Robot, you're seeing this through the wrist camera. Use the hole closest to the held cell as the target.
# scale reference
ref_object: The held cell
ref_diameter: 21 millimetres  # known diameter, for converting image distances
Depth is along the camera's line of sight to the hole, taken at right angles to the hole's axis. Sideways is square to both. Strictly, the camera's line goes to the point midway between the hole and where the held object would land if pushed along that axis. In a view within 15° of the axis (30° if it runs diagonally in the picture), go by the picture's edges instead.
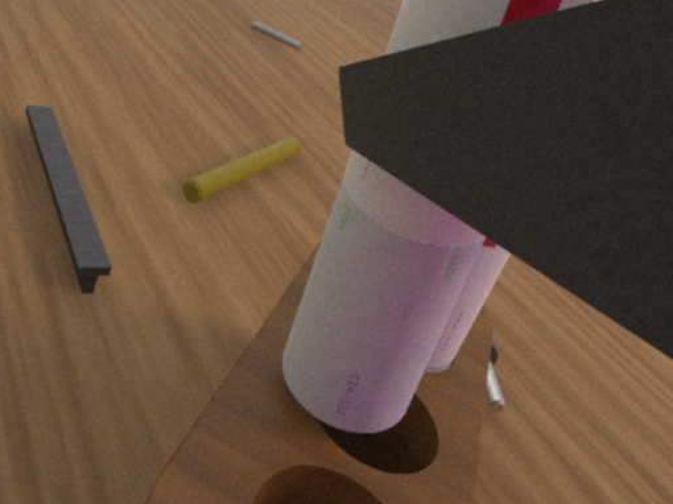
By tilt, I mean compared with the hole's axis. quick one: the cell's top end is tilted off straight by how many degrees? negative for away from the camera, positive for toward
+6°
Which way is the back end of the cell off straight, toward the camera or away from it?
Toward the camera, by 6°.
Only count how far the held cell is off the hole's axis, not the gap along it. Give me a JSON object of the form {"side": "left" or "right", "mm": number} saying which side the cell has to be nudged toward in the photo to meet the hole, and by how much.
{"side": "right", "mm": 6}
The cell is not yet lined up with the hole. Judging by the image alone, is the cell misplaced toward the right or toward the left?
Toward the left
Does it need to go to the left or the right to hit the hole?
right
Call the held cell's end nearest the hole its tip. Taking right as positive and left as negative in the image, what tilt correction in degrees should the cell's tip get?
-3°
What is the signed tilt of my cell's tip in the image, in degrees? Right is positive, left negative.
3°
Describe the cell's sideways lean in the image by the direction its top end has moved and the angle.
Left, 3°
